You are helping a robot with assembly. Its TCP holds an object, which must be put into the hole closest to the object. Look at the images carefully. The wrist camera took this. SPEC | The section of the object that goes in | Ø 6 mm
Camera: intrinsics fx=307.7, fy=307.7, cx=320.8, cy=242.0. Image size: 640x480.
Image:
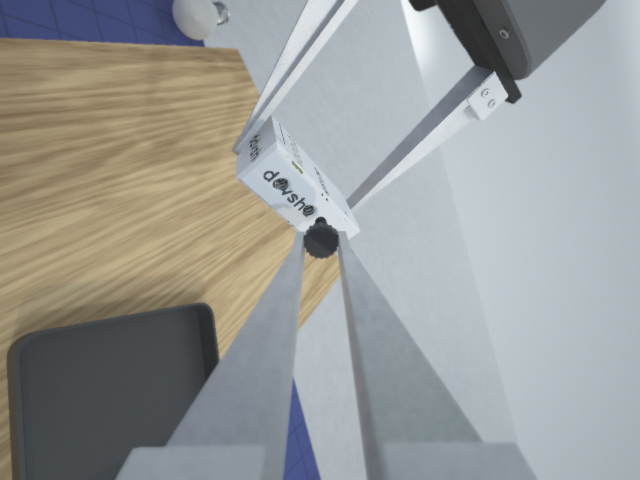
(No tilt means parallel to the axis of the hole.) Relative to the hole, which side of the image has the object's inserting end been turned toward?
Right

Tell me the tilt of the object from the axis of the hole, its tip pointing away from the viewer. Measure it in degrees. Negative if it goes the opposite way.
+20

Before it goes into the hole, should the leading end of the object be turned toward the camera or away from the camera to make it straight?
toward

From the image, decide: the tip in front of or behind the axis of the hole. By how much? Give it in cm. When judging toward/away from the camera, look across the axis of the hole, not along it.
Behind, 0.23 cm

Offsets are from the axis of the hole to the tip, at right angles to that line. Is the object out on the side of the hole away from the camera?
Yes
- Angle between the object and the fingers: 0°
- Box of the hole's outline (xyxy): [303, 206, 315, 216]
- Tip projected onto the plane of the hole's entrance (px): (317, 212)
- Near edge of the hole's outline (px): (307, 206)
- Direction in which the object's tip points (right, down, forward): [-0.01, -0.37, 0.93]
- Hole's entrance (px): (309, 211)
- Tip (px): (320, 222)
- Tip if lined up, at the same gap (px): (311, 221)

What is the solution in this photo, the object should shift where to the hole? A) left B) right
A

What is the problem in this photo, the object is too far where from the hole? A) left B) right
B
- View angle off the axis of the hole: 34°
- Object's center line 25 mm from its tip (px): (321, 240)
